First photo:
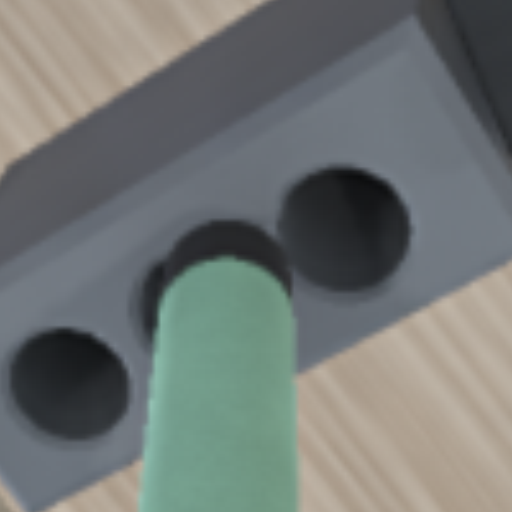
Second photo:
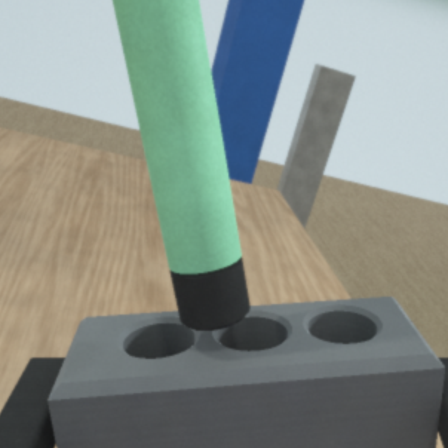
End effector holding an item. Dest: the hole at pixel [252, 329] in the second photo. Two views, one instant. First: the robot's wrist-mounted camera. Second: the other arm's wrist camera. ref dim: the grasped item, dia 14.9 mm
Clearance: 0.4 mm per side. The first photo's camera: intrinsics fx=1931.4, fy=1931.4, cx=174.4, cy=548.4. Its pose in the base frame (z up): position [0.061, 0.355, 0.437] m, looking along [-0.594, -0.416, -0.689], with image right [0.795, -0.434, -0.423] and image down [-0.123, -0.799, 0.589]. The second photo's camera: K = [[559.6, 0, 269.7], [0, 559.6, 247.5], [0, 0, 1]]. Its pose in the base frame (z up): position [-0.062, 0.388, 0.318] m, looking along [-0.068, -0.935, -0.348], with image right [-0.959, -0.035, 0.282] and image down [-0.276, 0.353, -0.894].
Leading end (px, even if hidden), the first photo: (227, 276)
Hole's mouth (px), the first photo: (200, 314)
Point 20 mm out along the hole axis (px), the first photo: (172, 387)
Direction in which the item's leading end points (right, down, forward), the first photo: [0.04, -0.51, 0.86]
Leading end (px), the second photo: (216, 316)
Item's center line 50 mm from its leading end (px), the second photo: (169, 69)
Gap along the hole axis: 6.0 mm
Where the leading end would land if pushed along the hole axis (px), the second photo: (217, 341)
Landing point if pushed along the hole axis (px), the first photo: (235, 256)
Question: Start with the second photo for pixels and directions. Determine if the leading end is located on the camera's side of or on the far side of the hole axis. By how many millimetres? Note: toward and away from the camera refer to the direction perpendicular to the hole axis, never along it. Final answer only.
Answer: Camera's side, 4.4 mm
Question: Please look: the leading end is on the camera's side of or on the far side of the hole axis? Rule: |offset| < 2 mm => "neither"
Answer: Camera's side
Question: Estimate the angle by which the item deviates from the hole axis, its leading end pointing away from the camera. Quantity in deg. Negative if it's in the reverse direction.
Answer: -3.8
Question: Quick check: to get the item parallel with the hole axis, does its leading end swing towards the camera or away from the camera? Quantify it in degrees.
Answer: Away, 3.8 degrees
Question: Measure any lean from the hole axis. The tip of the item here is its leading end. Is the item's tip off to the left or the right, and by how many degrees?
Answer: The right, 6.9°
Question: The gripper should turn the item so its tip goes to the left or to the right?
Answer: So the tip goes to the left.
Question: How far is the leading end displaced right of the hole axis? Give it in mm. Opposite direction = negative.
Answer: -7.7
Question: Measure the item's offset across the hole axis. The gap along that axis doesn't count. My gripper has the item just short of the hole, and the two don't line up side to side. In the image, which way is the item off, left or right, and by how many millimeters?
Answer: Left, 7.7 mm
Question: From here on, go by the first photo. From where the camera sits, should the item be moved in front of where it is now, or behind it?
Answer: behind
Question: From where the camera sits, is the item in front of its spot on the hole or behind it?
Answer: in front
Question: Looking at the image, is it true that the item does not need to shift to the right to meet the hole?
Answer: Yes
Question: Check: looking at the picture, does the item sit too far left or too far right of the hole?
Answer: Too far right
